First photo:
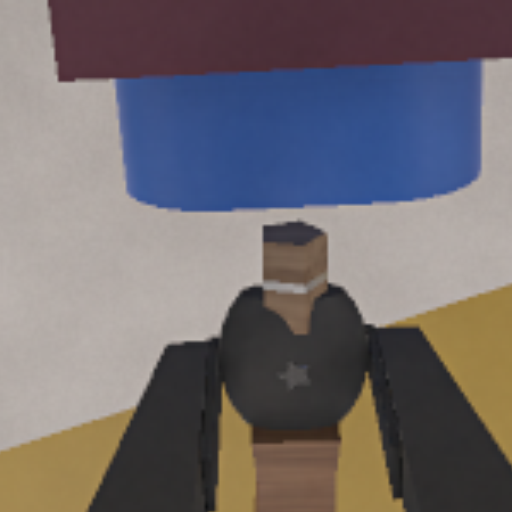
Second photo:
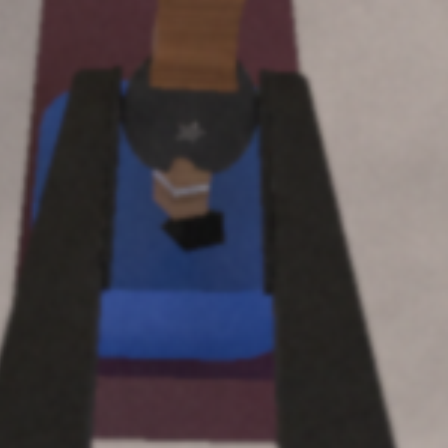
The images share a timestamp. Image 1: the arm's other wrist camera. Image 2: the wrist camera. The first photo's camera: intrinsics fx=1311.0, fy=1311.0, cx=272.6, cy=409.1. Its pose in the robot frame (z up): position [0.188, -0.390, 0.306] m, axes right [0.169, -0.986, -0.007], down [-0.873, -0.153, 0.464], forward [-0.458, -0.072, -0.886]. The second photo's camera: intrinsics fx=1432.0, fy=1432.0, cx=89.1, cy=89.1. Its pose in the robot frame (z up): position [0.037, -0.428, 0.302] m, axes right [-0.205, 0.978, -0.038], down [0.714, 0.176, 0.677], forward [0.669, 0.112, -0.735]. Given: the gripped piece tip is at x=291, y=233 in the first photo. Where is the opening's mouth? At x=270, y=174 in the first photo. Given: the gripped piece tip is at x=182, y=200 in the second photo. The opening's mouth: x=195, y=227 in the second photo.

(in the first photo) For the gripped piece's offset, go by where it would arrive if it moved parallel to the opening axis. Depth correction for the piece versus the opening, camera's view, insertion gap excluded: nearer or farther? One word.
farther
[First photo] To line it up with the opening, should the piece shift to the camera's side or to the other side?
the other side
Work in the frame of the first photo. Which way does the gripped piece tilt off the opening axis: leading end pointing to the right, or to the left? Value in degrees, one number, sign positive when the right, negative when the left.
2
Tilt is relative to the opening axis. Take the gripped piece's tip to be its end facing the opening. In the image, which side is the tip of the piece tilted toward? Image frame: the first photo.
Right
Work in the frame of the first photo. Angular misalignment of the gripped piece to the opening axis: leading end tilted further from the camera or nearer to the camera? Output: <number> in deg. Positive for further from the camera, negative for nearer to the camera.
-3
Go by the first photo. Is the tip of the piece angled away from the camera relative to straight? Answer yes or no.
no
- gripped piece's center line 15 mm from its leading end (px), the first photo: x=293, y=379
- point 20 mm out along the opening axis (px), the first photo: x=282, y=377
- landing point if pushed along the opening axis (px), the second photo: x=181, y=232
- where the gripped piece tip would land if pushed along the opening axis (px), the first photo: x=288, y=176
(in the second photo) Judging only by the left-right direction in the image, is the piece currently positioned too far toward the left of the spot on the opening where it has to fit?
Yes
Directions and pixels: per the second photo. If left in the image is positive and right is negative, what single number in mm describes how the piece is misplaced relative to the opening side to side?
+1.5 mm
